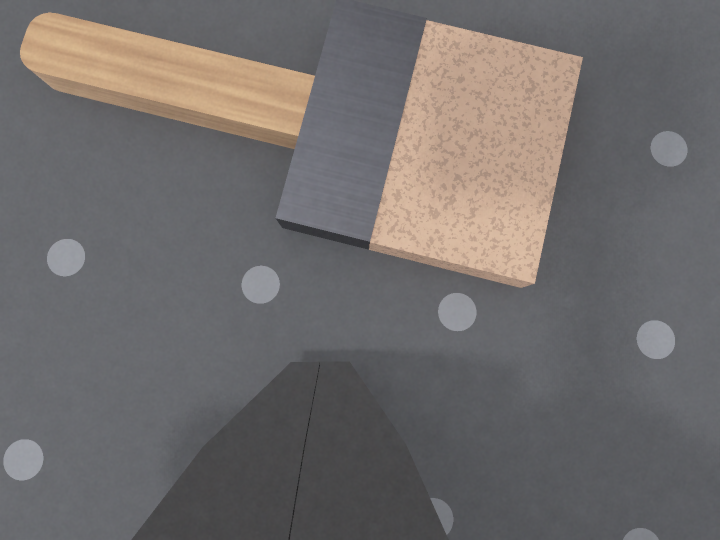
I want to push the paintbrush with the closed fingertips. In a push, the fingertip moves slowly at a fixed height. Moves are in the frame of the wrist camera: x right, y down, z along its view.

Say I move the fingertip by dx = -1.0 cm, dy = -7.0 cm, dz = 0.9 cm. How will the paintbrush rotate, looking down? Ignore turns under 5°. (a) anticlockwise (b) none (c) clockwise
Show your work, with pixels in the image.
The push goes from (321, 376) to (288, 125).
In the image, it goes mostly up.
The center of mass is at (348, 124).
The push's line passes left of the center of mass.
Pushing up, left of the center of mass, turns it clockwise.
Answer: c
